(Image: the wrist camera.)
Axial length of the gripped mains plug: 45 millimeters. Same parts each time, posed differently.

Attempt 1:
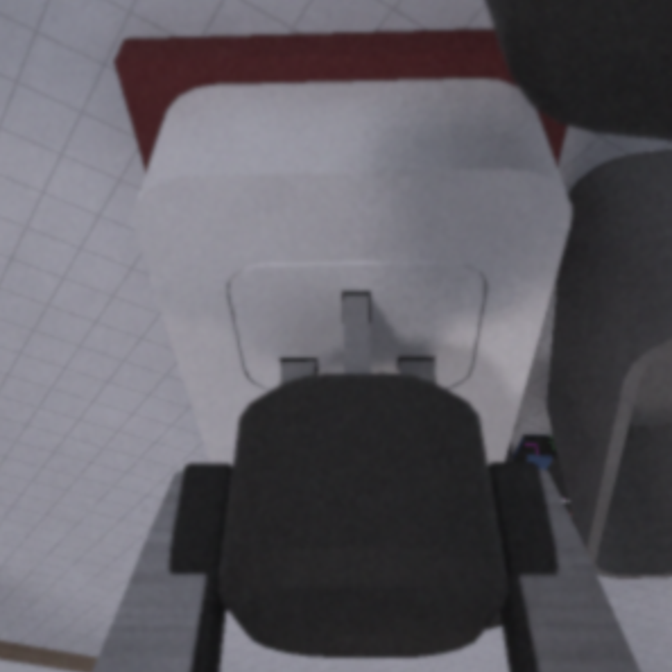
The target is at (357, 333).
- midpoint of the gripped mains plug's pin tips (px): (357, 334)
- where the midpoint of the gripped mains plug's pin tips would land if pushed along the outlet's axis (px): (357, 333)

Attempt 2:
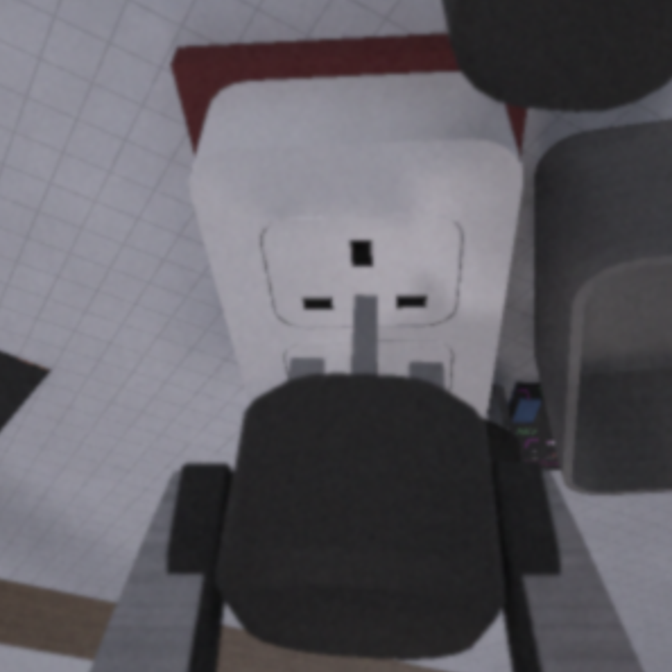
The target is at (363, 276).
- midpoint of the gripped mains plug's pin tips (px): (366, 333)
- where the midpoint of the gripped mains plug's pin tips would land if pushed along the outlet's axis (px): (364, 223)

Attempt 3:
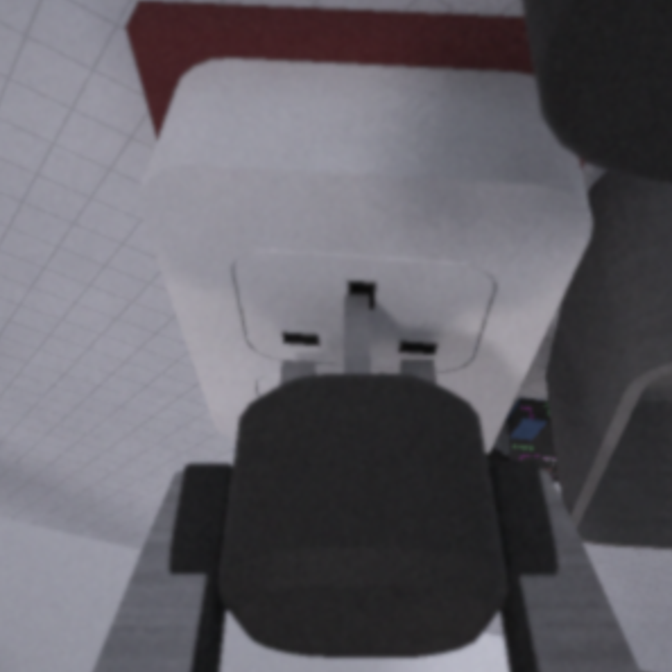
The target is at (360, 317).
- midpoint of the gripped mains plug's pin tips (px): (357, 334)
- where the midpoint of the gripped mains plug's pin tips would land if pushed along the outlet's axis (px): (357, 324)

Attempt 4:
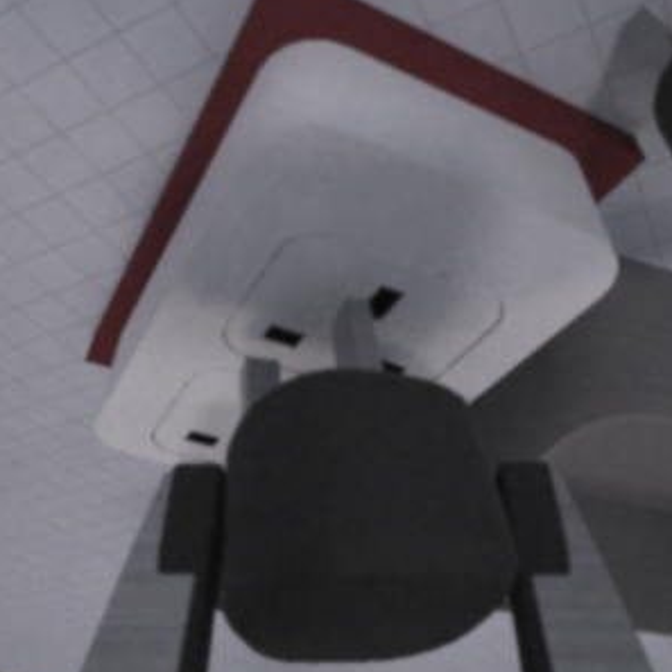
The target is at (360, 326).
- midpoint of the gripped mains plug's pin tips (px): (333, 338)
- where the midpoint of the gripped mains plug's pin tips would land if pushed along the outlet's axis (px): (333, 326)

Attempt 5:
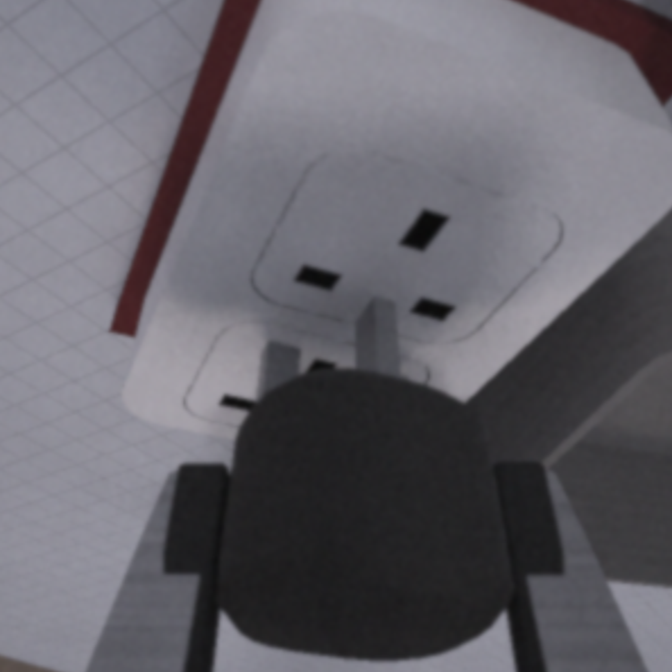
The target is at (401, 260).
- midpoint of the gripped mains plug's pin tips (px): (357, 334)
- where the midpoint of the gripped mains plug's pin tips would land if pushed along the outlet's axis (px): (356, 324)

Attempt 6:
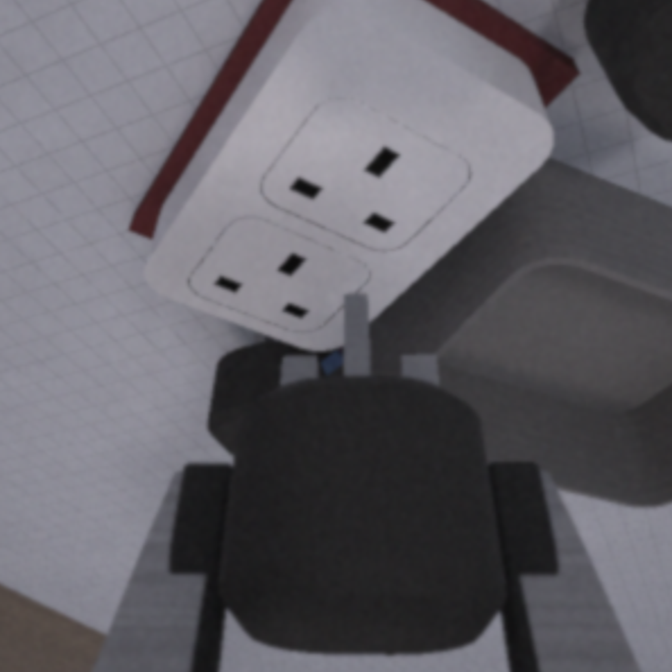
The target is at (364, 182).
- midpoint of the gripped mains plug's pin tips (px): (357, 331)
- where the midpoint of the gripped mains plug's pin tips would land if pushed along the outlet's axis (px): (354, 149)

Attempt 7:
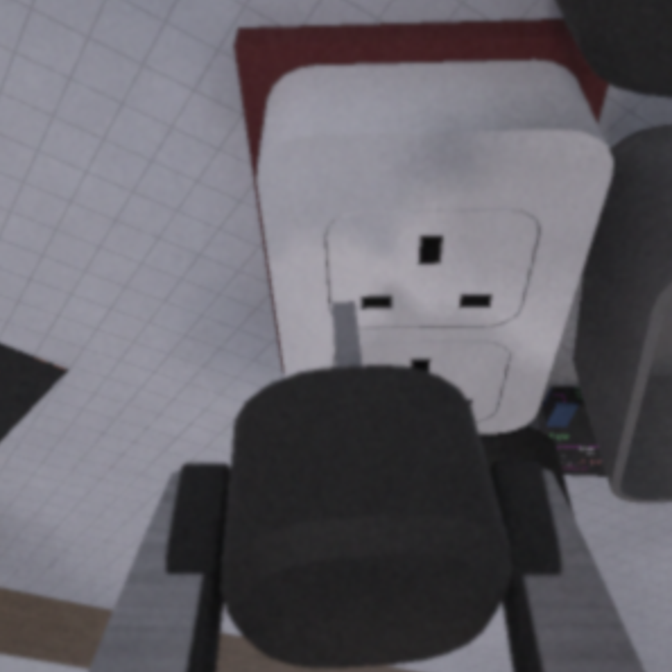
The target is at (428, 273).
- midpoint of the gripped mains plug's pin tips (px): (344, 346)
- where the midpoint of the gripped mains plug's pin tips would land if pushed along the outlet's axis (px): (344, 250)

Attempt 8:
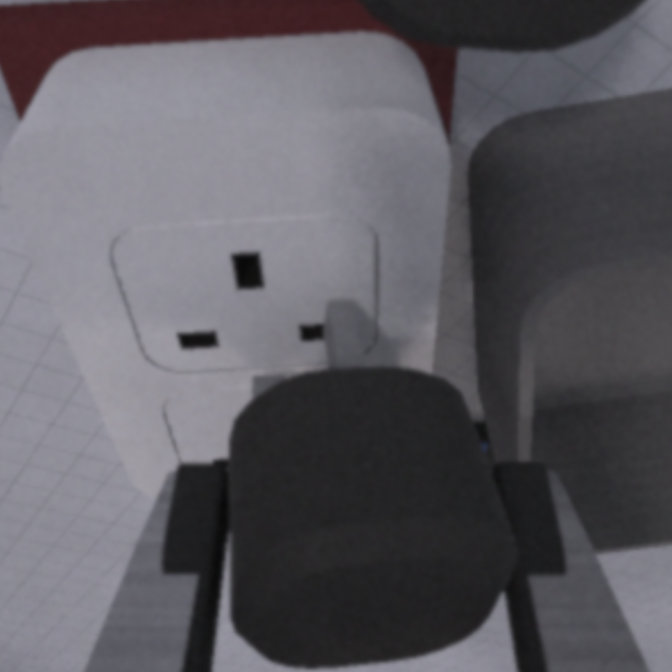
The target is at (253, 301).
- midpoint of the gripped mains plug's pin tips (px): (331, 343)
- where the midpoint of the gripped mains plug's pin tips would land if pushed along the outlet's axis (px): (331, 335)
